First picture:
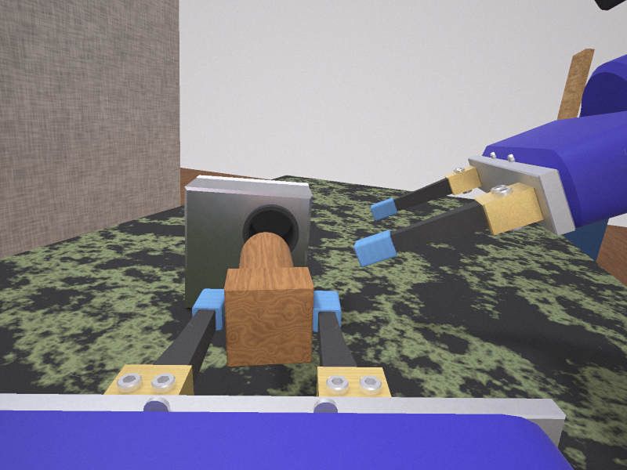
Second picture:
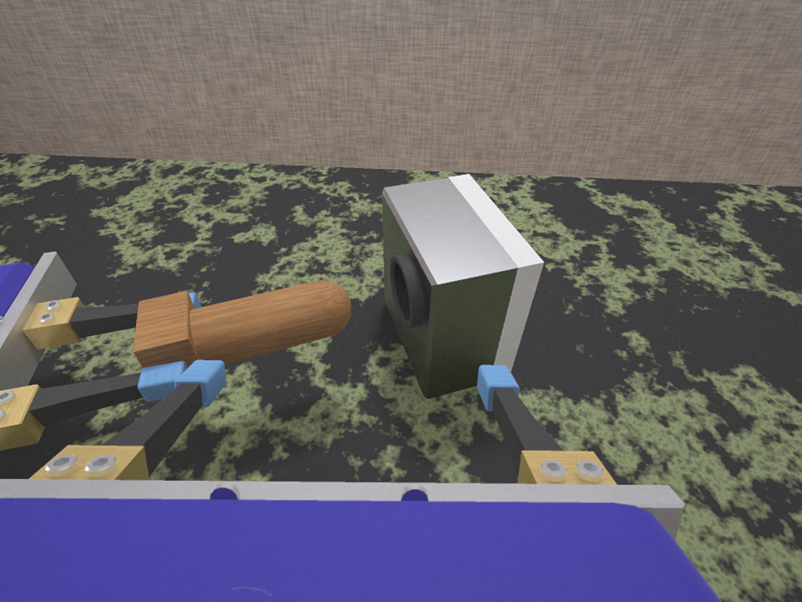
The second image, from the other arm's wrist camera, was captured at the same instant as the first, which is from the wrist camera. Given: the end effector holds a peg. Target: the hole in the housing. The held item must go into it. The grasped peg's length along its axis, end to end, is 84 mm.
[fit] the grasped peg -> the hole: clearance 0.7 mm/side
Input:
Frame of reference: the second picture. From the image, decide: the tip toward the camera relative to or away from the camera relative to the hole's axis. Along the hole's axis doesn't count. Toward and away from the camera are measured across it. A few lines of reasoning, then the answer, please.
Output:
The second picture: tip at (349, 302), hole at (400, 292)
The first picture: tip at (265, 249), hole at (271, 234)
Let g be the gap along the axis, d the offset away from the second picture's camera, and s the offset downward in the second picture
s ≈ -0.3 mm
In the second picture it looks 23.3 mm out along the axis: 0.98 g + 0.22 d = 23.3
In the first picture it looks -2.5 mm across the axis (right is positive): -0.71 d + 0.71 s = -2.5
Solving: g = 23.1 mm, d = 3.2 mm
=> Away
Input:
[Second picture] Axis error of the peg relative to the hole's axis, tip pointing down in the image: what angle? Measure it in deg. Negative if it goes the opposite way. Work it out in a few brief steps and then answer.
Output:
Tip at (349, 302)
50 mm back along its center line: (236, 330)
If it were straight, that would be at (236, 326)
The difference has a component of 4.3 px down in the image
At about 2.33 px/mm, that's 4.3 / 2.33 = 1.8 mm
Its back end leans asin(1.8 / 50) = 2° that way, so its tip points up in the image
=> -2
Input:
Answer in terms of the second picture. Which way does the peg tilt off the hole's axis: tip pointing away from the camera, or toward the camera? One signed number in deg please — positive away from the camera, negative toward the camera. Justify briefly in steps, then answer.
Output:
If it were straight, the peg would be seen about 84° from end-on
It's seen about 82° from end-on
Its back end leans 84 - 82 = 2° toward the camera, so its tip points away from the camera
=> 2
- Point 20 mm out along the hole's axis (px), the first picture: (270, 244)
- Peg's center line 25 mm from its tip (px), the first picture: (266, 265)
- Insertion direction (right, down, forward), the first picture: [-0.08, -0.28, 0.95]
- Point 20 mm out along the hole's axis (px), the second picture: (357, 301)
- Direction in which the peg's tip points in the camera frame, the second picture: [0.94, -0.24, 0.25]
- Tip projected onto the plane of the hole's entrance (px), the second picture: (398, 292)
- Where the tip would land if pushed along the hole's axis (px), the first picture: (266, 237)
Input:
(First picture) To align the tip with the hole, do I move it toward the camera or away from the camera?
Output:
Toward
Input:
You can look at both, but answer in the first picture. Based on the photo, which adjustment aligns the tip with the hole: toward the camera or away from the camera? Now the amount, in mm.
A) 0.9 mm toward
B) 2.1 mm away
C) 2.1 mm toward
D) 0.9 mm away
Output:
C
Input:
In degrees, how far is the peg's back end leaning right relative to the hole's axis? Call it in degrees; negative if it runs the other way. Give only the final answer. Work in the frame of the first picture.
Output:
3
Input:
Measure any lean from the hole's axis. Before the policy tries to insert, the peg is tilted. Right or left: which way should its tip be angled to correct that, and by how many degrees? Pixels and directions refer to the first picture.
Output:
Right, 3 degrees
